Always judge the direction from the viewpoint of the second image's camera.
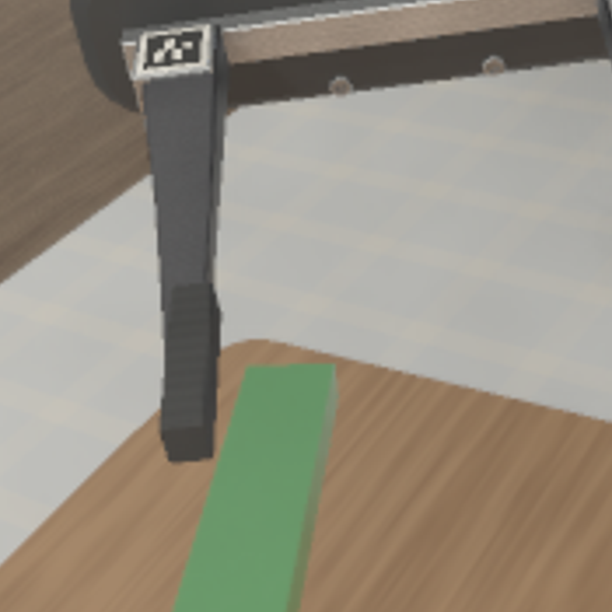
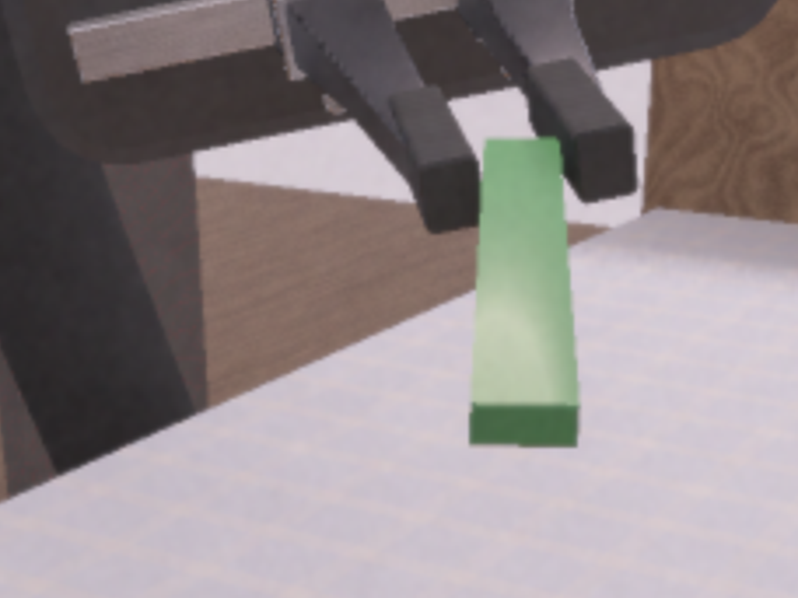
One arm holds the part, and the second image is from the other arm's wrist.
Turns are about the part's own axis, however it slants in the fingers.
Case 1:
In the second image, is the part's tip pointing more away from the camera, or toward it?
toward

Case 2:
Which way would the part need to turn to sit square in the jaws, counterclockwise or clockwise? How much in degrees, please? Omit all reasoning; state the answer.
9 degrees counterclockwise

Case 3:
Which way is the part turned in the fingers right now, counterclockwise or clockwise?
clockwise
